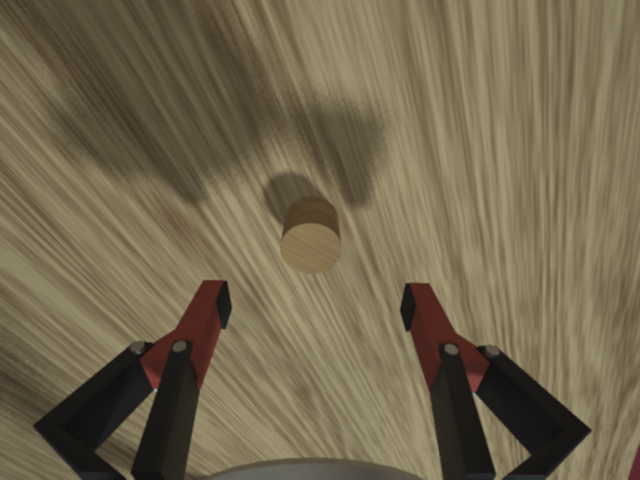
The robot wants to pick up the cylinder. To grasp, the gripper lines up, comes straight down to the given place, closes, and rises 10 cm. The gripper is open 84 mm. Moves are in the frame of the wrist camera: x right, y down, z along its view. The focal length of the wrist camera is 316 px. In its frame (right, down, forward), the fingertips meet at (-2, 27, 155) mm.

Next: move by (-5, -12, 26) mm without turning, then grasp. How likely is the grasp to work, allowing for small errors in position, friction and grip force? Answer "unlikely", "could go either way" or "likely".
could go either way

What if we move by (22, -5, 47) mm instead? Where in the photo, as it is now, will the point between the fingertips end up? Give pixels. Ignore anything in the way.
(351, 274)

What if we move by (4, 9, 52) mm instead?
(323, 295)

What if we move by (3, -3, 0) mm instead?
(323, 289)

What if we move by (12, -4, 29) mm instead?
(337, 279)

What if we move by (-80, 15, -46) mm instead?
(83, 361)

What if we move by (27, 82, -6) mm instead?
(373, 473)

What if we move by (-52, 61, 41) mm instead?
(233, 382)

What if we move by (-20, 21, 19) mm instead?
(279, 327)
